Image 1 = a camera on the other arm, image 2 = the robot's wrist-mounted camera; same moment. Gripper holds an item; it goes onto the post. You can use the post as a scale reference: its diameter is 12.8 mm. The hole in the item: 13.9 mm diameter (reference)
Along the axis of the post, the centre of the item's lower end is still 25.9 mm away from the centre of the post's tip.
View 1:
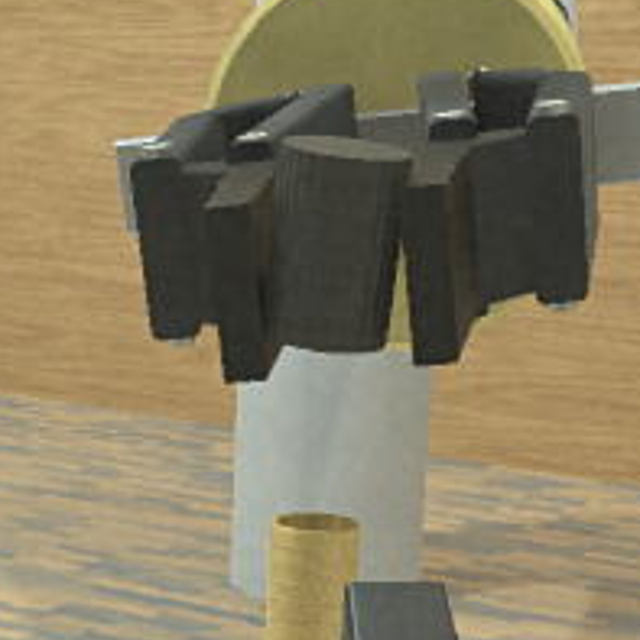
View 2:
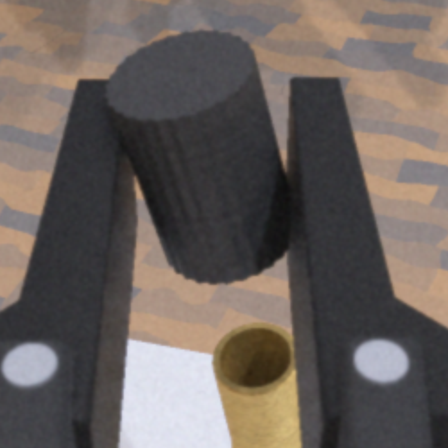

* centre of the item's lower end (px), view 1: (323, 337)
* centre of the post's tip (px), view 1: (314, 521)
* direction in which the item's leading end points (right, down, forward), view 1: [-0.10, 0.90, 0.43]
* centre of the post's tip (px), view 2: (255, 357)
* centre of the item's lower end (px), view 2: (230, 235)
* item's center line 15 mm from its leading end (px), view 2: (202, 144)
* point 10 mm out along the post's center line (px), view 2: (246, 314)
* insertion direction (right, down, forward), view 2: [0.14, 0.71, 0.69]
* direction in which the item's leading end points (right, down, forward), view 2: [0.22, 0.76, 0.61]
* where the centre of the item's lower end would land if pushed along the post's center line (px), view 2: (255, 355)
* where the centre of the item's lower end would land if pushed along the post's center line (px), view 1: (314, 522)
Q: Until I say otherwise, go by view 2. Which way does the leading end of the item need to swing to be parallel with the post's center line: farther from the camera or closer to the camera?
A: farther
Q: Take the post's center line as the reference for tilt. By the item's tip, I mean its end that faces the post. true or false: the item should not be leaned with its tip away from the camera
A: false
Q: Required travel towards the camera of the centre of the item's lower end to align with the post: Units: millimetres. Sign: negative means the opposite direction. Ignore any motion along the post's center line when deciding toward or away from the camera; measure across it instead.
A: 0
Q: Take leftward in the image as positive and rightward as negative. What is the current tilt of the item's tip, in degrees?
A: -4°
